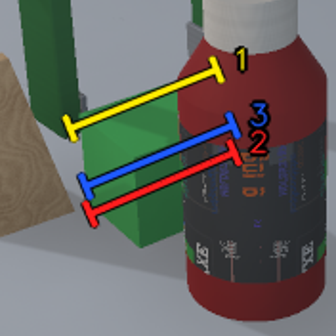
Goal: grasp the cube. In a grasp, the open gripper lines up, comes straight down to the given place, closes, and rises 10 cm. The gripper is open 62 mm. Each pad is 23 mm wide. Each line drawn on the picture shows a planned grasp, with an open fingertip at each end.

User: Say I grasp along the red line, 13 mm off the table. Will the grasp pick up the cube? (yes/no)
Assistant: yes
